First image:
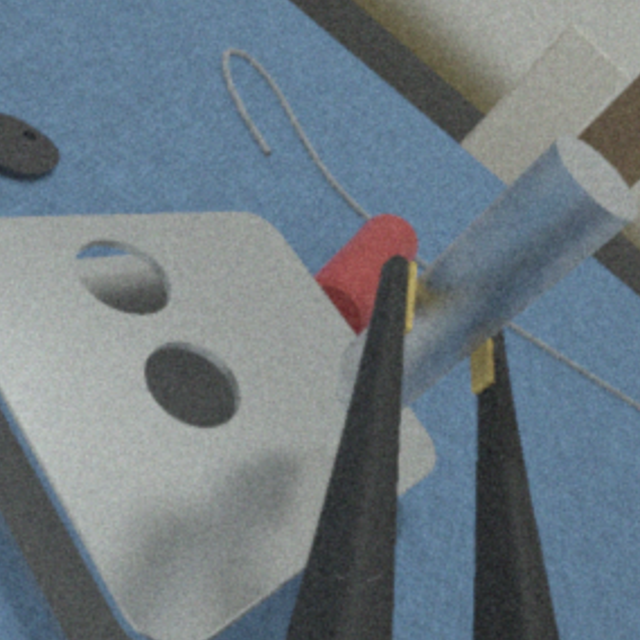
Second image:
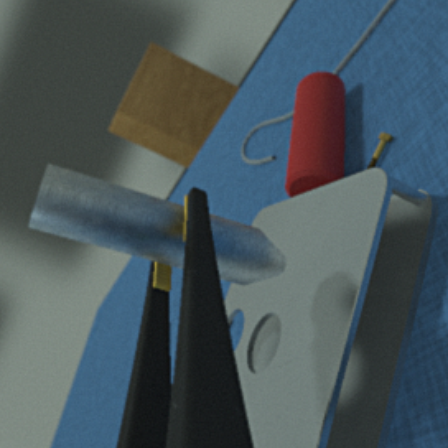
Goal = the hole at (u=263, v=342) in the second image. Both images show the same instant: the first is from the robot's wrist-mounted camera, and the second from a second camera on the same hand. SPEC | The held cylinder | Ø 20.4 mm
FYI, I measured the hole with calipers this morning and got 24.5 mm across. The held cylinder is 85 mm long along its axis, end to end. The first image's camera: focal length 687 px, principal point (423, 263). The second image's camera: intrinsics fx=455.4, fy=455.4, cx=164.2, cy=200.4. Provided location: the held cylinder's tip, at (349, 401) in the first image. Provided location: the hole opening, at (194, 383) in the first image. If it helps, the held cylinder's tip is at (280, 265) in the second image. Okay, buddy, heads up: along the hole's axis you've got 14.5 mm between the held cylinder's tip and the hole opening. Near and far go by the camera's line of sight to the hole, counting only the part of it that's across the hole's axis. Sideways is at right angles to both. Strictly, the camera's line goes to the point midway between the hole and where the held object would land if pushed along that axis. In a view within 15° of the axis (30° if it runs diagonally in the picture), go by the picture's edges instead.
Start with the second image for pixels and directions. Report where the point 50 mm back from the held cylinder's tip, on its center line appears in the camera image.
(146, 226)
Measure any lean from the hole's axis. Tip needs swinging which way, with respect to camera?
Toward the camera.
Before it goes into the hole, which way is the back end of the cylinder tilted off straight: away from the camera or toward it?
The back end is tilted 4° toward the camera.
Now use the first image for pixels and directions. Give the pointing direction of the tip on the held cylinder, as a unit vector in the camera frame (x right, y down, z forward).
[-0.59, 0.59, 0.55]
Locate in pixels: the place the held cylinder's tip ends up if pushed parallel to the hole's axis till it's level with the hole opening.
(316, 433)
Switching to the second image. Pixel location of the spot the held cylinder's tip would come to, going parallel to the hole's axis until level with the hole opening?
(314, 281)
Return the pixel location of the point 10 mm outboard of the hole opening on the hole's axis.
(241, 332)
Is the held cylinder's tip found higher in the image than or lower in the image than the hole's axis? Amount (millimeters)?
Higher, 28.4 mm
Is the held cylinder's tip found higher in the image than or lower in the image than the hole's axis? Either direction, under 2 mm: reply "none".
Higher
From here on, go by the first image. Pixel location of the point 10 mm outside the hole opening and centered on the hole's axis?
(216, 358)
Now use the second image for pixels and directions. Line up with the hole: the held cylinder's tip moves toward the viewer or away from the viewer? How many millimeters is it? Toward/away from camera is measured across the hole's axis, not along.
Away, 19.5 mm
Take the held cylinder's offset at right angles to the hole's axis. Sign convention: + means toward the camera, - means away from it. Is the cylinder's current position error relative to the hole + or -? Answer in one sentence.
The error is +.
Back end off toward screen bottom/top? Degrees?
Toward screen bottom, 8°
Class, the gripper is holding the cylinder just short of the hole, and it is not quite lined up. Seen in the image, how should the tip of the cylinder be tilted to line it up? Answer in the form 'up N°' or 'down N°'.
down 8°
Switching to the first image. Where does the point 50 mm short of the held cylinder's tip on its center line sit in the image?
(475, 287)
